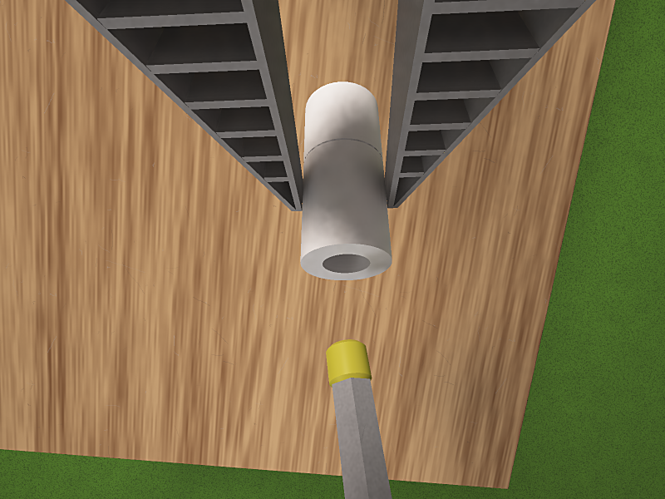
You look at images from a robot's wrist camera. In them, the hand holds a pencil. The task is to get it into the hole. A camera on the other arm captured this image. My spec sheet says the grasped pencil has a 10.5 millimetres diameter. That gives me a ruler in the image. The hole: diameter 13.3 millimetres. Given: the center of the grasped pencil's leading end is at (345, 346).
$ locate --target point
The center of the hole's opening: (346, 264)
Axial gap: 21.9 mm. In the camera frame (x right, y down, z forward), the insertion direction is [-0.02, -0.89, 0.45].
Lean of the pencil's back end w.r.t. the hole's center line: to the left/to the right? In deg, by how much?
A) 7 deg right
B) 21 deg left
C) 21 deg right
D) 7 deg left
A

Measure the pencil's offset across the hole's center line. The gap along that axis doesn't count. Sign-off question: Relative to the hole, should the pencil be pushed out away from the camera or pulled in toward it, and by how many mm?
In toward the camera, 3 mm

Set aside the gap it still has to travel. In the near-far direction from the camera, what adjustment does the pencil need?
Move it nearer the camera.

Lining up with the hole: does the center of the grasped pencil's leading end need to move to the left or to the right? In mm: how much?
Right, 1 mm

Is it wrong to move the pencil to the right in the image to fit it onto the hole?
No

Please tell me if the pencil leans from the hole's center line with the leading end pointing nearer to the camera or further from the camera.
Further

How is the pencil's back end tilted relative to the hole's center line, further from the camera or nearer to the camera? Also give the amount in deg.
Nearer, 14 deg
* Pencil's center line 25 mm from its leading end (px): (361, 456)
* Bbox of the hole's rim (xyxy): [322, 254, 370, 273]
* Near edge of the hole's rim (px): (346, 254)
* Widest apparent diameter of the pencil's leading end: 33 px
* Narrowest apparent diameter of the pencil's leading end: 14 px
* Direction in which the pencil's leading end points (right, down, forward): [-0.12, -0.75, 0.64]
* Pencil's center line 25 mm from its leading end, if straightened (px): (348, 458)
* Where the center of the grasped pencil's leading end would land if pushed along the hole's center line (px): (343, 268)
